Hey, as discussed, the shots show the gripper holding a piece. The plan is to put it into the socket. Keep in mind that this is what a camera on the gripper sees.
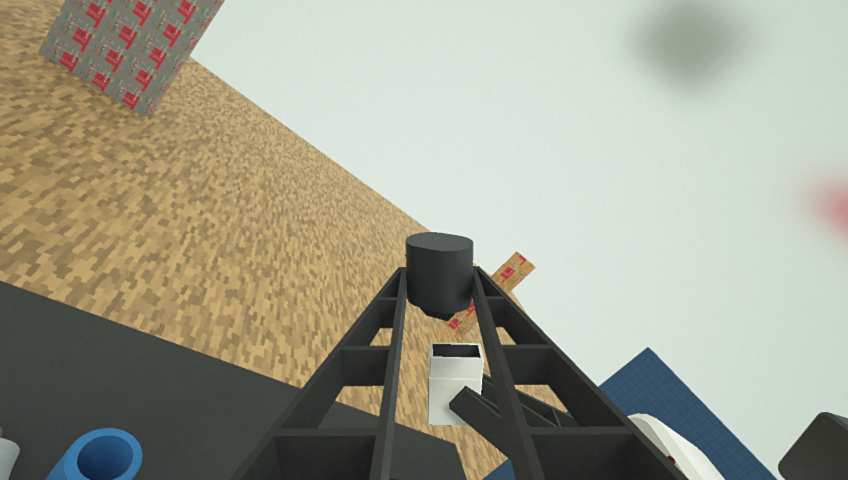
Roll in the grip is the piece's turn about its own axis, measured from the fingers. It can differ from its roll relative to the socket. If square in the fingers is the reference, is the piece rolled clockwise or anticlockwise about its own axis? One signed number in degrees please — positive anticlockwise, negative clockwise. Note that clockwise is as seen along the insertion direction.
-29
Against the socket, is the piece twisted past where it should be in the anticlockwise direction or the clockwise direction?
clockwise
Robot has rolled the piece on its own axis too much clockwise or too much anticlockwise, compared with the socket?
clockwise
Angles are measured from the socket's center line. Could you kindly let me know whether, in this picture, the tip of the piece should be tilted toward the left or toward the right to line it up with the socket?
The tip should be tilted toward the left.
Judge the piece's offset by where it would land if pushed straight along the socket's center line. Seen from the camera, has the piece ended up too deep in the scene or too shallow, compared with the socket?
Too deep
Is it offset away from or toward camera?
Away
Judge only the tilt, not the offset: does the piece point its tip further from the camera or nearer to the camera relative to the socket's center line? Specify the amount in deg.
0 degrees
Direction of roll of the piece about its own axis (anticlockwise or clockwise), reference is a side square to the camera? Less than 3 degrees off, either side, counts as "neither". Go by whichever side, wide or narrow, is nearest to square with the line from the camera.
clockwise
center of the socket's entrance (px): (456, 350)
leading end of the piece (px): (439, 316)
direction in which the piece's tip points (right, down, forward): [0.01, 0.95, 0.32]
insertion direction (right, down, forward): [-0.03, 0.95, 0.31]
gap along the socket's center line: 11 mm
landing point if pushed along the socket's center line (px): (438, 339)
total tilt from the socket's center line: 2 degrees
